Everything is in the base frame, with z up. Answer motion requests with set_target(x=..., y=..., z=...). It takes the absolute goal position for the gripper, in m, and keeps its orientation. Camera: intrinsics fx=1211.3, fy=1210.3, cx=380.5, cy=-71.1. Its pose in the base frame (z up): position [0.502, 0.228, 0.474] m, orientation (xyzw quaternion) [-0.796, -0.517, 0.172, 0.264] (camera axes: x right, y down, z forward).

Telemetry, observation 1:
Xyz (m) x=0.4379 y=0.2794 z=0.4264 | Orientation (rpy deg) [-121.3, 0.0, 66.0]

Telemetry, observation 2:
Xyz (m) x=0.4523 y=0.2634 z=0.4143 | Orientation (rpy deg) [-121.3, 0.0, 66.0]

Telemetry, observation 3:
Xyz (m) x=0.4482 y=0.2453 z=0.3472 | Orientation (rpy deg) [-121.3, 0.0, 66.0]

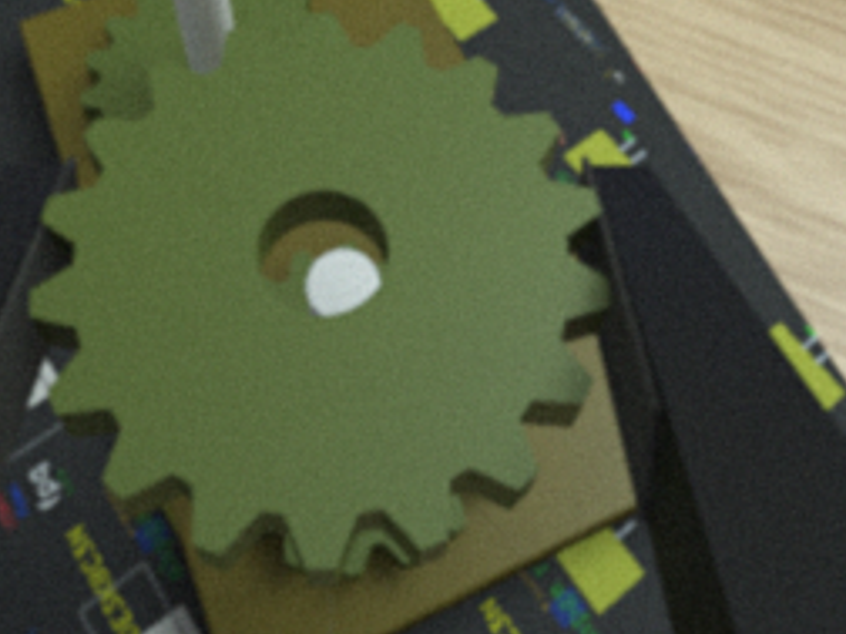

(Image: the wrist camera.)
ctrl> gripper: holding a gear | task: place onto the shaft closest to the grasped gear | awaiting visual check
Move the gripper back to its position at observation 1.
set_target(x=0.4379, y=0.2794, z=0.4264)

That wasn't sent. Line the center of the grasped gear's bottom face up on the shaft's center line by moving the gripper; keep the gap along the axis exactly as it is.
set_target(x=0.4337, y=0.2524, z=0.3472)
